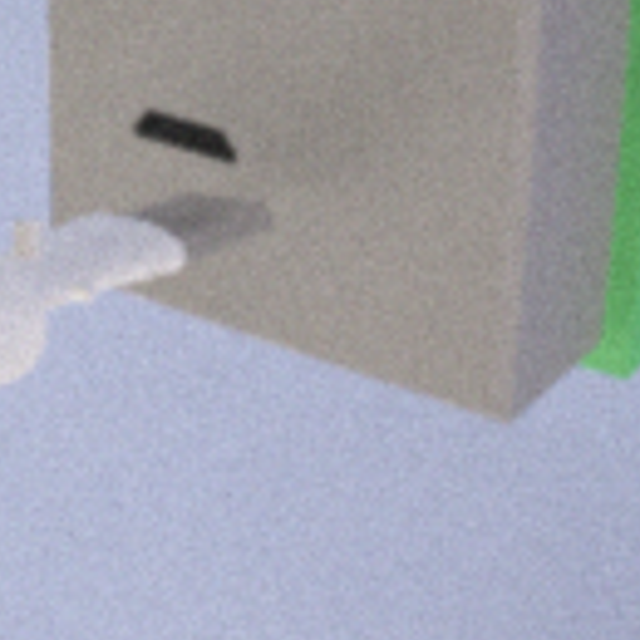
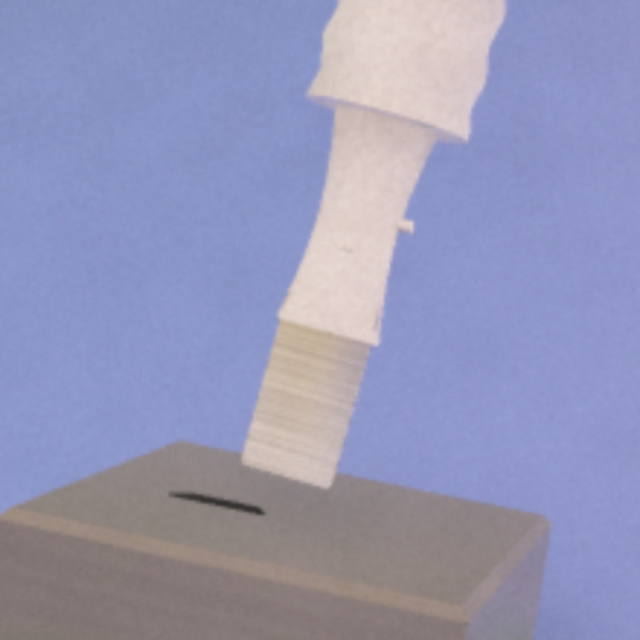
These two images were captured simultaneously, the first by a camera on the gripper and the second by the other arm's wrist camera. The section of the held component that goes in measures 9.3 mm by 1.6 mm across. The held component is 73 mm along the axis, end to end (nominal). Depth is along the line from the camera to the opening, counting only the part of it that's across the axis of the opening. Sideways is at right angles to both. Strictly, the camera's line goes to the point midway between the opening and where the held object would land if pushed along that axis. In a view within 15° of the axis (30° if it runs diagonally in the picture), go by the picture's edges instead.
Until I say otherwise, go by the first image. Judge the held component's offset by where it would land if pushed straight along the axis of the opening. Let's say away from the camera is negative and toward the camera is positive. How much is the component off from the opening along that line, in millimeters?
+4 mm
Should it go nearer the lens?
No
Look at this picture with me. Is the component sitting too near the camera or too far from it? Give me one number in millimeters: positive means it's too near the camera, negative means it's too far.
+4 mm
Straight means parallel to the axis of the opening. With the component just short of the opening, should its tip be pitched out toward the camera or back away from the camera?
Out toward the camera
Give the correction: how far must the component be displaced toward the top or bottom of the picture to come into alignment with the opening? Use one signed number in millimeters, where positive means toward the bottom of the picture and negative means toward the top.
-7 mm
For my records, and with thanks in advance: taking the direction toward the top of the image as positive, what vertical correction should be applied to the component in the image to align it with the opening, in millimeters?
+7 mm
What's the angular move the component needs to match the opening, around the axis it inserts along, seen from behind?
5 degrees clockwise
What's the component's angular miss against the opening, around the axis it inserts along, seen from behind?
5 degrees counterclockwise
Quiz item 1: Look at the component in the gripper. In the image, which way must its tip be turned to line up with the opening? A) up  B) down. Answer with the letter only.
A
